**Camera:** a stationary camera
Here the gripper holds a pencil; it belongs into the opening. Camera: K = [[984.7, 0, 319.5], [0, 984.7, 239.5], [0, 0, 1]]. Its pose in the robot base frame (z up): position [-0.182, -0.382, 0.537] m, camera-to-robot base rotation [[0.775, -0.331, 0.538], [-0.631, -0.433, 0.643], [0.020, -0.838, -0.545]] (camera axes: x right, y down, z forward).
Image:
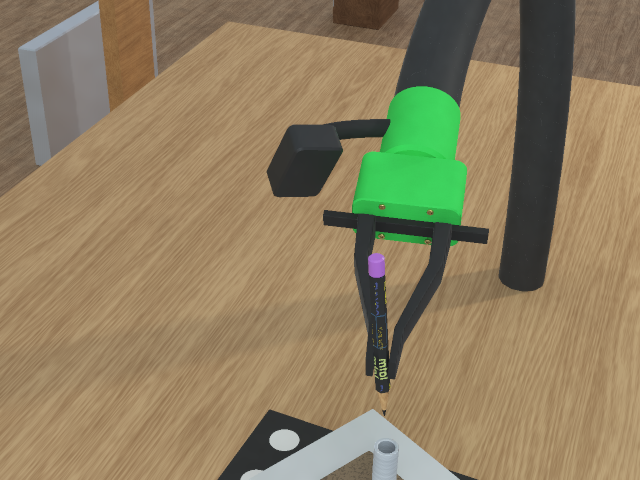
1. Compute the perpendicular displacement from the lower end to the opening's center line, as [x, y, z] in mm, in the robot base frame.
[1.8, -2.4, 0.0]
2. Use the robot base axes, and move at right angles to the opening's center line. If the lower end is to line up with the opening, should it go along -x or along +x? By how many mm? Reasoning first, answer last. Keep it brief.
Move right ≈ 3.0 mm, along [0.70, -0.71, 0.00]
Move to the far side ≈ -0.4 mm, along [0.71, 0.70, 0.00]
x: 3.0 × 0.7 + -0.4 × 0.71 = 1.8 mm
Answer: 1.8 mm +x
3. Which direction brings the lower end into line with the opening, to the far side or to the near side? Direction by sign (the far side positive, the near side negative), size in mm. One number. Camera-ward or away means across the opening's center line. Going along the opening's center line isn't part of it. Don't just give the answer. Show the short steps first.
Lower end at (384, 415), opening at (386, 446)
Gap along the axis ≈ 27.7 mm
Pushed straight in, it lands at (382, 445)
Its miss has a component of 0.4 px to the far side
Scale that way ≈ 1.06 px/mm
Offset = 0.4 / 1.06 = 0.4 mm
Answer: -0.4
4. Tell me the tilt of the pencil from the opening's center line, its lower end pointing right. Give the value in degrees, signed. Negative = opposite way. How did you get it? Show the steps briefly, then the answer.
Lower end at (384, 415)
50 mm back along its center line: (381, 356)
If it were straight, that would be at (388, 357)
The difference has a component of 7.4 px left
At about 1.58 px/mm, that's 7.4 / 1.58 = 4.7 mm
Its back end leans asin(4.7 / 50) = 5° that way, so its lower end points right
Answer: +5
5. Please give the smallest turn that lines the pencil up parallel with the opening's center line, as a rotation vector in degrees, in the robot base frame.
[4, 4, 0]
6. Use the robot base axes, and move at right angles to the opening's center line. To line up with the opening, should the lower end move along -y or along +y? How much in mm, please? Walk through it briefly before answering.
Move right ≈ 3.0 mm, along [0.70, -0.71, 0.00]
Move to the far side ≈ -0.4 mm, along [0.71, 0.70, 0.00]
y: 3.0 × -0.71 + -0.4 × 0.7 = -2.4 mm
Answer: 2.4 mm -y
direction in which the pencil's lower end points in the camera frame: [0.07, 0.84, 0.53]
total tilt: 5 degrees
